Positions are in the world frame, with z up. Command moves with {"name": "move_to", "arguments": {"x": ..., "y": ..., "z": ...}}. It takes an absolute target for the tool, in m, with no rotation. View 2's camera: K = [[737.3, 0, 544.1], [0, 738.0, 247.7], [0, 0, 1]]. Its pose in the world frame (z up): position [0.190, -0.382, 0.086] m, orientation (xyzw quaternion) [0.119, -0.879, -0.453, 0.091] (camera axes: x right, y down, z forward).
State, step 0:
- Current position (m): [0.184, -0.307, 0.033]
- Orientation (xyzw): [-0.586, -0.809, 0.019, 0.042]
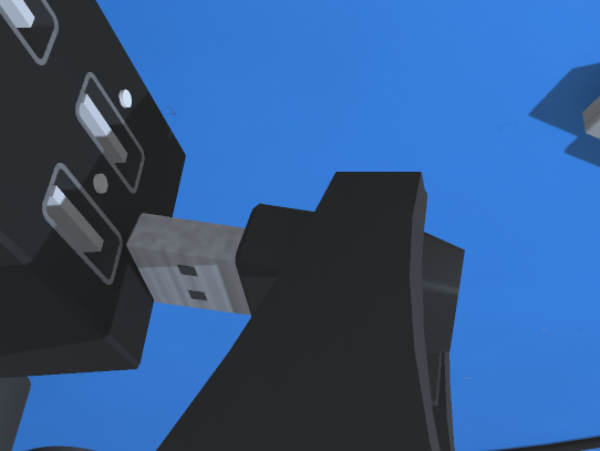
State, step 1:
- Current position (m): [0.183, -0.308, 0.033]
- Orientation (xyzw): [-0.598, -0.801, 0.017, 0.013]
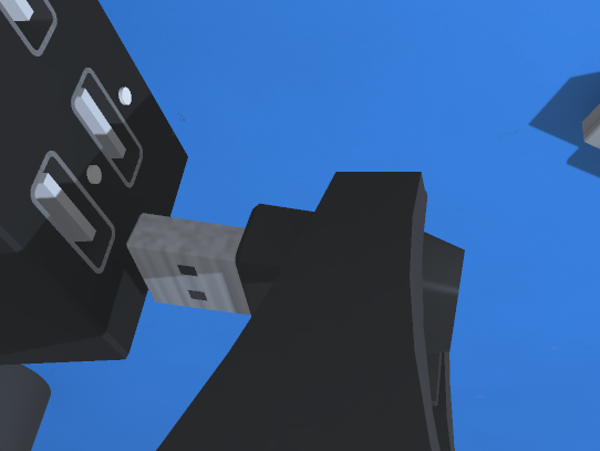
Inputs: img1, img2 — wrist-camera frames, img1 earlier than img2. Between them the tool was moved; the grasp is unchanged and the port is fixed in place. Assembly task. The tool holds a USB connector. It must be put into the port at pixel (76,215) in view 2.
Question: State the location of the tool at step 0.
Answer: [0.184, -0.307, 0.033]
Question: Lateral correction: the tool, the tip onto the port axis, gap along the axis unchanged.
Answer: {"name": "move_to", "arguments": {"x": 0.186, "y": -0.317, "z": 0.034}}
